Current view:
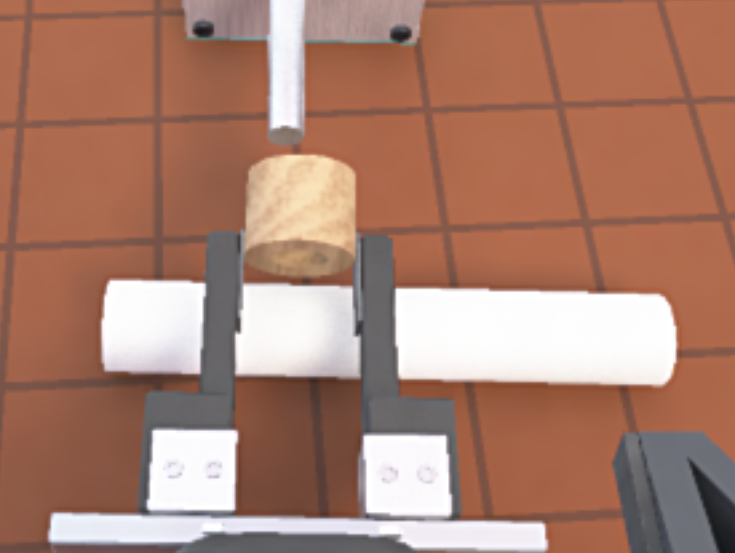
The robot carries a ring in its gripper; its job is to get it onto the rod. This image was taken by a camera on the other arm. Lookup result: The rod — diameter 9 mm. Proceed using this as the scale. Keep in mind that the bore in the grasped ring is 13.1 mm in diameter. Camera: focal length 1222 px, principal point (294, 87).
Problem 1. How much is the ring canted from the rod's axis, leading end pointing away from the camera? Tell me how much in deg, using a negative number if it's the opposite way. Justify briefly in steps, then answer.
If it were straight, the ring would be seen about 59° from end-on
It's seen about 67° from end-on
Its rear end leans 67 - 59 = 8° further from the camera, so its leading end points nearer to the camera
Answer: -8
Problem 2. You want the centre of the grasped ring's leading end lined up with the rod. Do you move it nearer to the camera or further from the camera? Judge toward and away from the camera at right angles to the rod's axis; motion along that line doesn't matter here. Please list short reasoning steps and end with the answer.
Leading end at (302, 175), rod at (285, 136)
Gap along the axis ≈ 9.5 mm
Pushed straight on, it lands at (302, 142)
Its miss has a component of 6.4 px further from the camera
Scale that way ≈ 2.21 px/mm
Offset = 6.4 / 2.21 = 2.9 mm
Answer: Nearer
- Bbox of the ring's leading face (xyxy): [248, 153, 355, 196]
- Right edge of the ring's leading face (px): (355, 177)
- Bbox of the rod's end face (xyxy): [267, 126, 303, 145]
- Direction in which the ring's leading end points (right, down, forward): [0.03, -0.89, 0.46]
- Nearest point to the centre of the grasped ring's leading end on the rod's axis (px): (285, 169)
